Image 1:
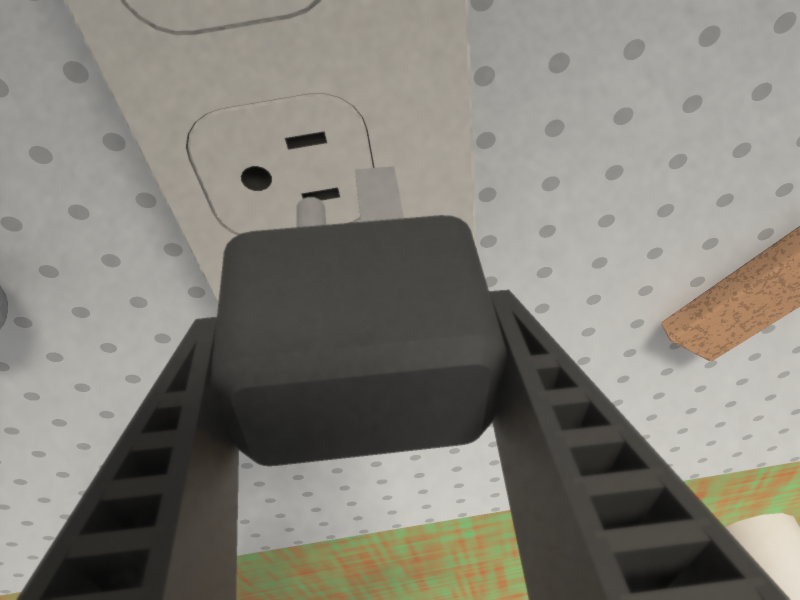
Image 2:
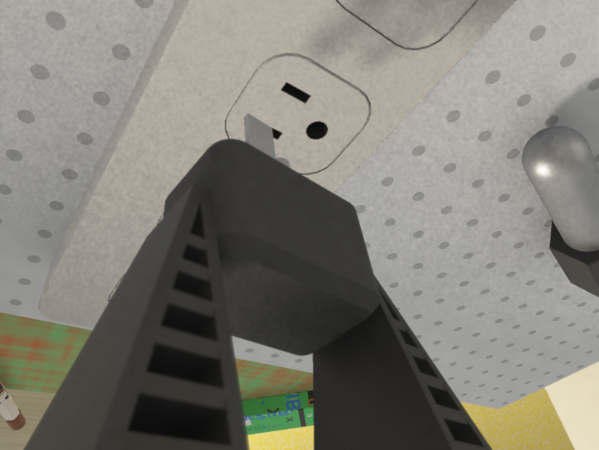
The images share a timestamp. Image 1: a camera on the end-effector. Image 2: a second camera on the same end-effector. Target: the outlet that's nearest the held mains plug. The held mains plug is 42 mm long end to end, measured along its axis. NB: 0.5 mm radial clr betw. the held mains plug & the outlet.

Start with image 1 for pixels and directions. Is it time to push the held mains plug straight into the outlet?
No. Roll the held mains plug 6 degrees anticlockwise, as seen from its tail end. Shift the held mains plug 10.1 mm to the left and 5.1 mm away from the viewer. Then push it straight in.
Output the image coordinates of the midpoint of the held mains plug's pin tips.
[345, 203]
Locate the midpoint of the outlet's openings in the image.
[287, 173]
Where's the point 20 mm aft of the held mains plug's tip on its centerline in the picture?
[353, 289]
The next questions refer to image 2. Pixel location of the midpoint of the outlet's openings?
[298, 121]
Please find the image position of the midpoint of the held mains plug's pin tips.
[259, 152]
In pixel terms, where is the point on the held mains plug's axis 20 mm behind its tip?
[265, 216]
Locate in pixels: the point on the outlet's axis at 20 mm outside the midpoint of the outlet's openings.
[308, 172]
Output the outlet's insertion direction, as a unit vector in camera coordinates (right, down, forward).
[-0.12, -0.73, 0.67]
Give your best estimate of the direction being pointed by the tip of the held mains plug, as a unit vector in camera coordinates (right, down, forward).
[-0.12, -0.73, 0.67]
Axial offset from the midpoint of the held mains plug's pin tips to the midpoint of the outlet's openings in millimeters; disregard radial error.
15.9 mm
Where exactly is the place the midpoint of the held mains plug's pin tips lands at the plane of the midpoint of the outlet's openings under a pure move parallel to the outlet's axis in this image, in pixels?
[255, 111]
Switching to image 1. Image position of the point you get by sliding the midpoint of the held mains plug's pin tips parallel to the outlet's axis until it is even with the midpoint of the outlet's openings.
[340, 149]
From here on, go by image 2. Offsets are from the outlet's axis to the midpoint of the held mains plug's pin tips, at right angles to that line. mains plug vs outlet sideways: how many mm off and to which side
10.4 mm, left
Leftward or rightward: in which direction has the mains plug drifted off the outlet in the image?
Leftward
